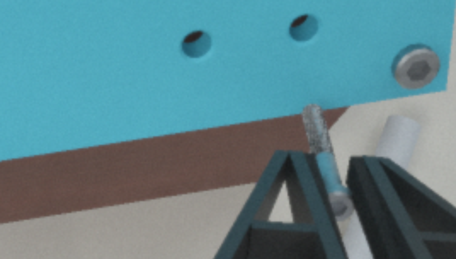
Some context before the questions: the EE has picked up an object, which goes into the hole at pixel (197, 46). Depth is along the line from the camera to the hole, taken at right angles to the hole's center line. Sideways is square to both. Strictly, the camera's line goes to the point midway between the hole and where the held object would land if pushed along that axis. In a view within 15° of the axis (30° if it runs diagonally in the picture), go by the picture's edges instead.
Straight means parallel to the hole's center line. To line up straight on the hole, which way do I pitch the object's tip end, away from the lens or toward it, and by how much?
Toward the lens, 8.0°
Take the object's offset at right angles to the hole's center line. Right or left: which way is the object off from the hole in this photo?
It's off to the right.
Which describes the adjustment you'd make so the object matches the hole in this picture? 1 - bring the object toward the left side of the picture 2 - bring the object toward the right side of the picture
1
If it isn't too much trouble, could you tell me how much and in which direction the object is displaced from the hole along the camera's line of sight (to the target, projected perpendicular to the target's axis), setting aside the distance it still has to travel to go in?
18 mm away from the camera
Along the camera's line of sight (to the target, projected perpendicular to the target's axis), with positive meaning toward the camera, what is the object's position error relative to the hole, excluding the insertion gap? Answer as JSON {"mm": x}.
{"mm": -18}
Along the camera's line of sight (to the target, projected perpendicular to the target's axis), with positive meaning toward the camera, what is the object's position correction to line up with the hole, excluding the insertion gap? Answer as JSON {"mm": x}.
{"mm": 18}
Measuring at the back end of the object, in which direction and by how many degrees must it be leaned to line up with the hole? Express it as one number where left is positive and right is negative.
-8.5°
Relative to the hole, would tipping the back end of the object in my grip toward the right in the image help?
Yes
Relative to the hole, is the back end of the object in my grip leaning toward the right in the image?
No
